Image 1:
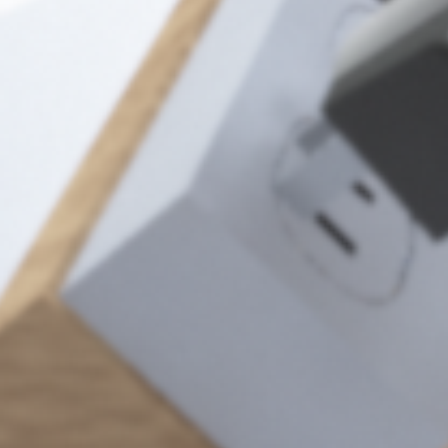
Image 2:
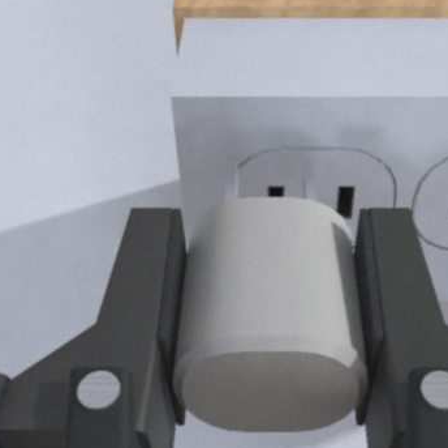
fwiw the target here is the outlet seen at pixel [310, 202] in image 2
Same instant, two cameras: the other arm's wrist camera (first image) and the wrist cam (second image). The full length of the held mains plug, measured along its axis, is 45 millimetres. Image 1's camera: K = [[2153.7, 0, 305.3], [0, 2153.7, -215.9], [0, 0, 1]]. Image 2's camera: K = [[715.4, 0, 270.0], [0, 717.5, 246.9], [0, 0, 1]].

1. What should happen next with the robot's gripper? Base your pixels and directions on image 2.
Shift the held mains plug 7 mm right and 10 mm away from the camera. Then push it straight in.
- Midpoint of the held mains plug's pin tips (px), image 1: (298, 178)
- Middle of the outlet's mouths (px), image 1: (345, 207)
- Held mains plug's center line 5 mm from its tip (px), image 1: (323, 159)
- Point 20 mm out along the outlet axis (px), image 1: (444, 131)
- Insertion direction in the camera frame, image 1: [-0.67, 0.61, 0.43]
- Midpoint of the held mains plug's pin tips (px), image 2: (270, 170)
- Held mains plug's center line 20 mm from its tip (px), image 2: (270, 253)
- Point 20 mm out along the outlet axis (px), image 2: (315, 283)
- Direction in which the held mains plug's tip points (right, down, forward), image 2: [0.00, -0.70, 0.71]
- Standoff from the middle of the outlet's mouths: 3 mm
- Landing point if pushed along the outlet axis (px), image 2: (270, 160)
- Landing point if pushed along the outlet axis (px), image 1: (284, 190)
